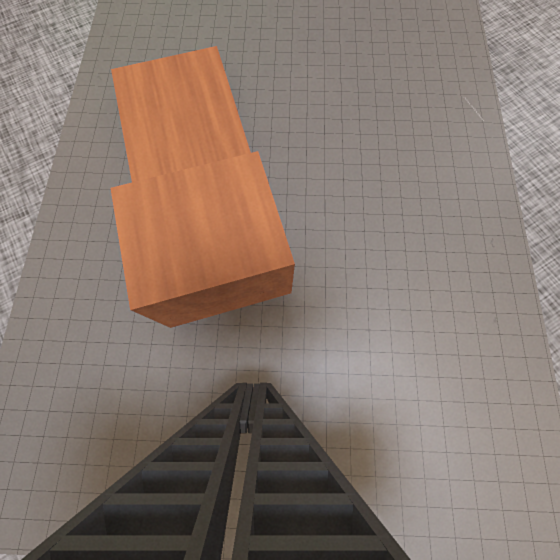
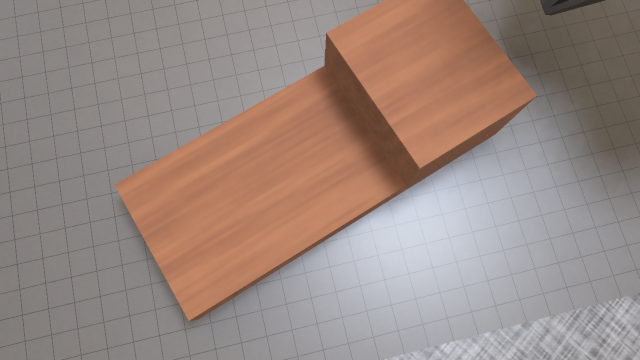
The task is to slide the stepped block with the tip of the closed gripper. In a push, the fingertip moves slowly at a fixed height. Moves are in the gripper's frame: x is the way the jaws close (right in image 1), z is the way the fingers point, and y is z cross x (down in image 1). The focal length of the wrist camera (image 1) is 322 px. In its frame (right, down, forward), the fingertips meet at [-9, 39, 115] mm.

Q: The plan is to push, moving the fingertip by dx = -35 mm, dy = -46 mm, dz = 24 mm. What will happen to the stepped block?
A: It slides, and turns clockwise by about 10° (seen from above).

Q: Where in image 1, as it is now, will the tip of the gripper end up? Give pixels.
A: [170, 252]

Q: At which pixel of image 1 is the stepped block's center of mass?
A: [199, 194]

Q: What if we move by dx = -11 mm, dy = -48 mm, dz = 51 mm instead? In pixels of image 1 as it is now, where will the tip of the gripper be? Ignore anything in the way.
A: [237, 242]

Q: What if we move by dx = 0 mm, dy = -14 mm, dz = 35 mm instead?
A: [259, 319]

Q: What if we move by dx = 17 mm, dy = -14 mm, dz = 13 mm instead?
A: [300, 339]
